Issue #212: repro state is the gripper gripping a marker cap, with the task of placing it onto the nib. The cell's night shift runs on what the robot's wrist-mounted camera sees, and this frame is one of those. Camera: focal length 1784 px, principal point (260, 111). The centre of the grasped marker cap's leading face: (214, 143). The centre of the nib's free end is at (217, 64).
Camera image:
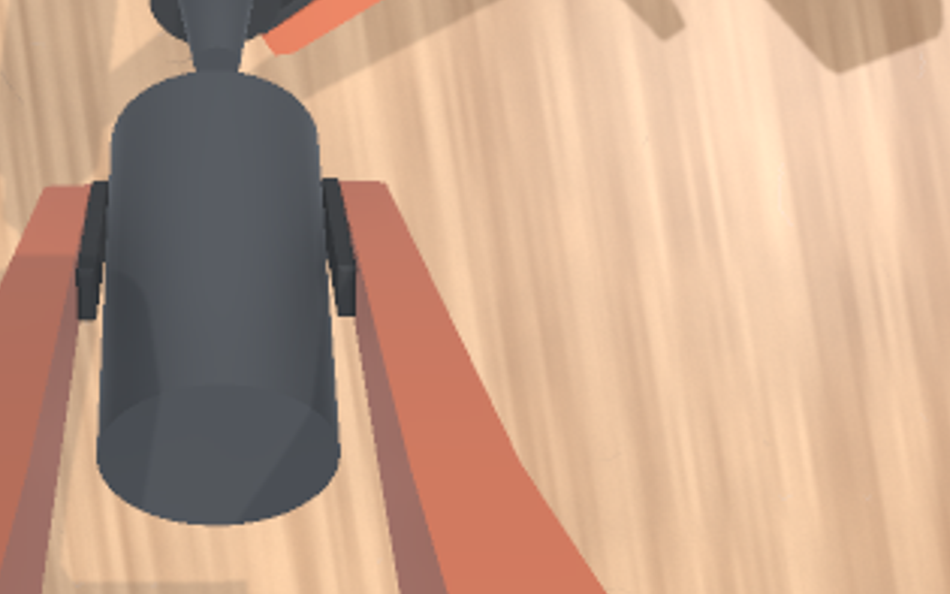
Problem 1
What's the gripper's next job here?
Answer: It's lined up and straight, so slide it straight on.
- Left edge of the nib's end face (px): (193, 65)
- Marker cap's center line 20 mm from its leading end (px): (216, 311)
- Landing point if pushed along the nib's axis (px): (213, 64)
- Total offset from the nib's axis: 0 mm
